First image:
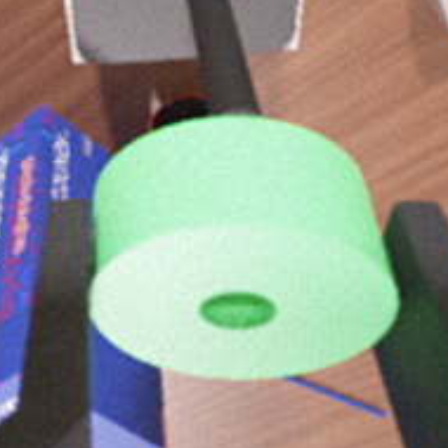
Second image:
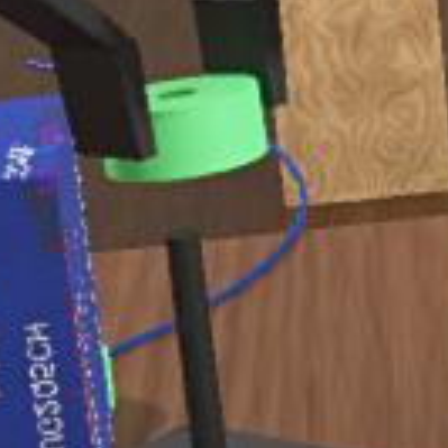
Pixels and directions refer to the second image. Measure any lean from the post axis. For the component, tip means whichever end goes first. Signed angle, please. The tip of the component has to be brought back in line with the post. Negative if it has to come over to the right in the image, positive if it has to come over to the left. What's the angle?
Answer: 2°

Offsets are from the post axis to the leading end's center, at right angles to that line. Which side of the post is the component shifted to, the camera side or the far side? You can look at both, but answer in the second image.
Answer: The far side, 2.4 mm.

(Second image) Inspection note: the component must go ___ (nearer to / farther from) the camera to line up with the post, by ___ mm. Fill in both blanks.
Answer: Nearer to, 2.4 mm

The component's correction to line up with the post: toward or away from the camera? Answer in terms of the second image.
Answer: Toward

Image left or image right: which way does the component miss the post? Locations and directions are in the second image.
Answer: Image right

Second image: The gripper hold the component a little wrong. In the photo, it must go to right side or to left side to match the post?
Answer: Left side

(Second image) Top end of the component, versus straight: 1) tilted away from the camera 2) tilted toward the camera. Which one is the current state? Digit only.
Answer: 1
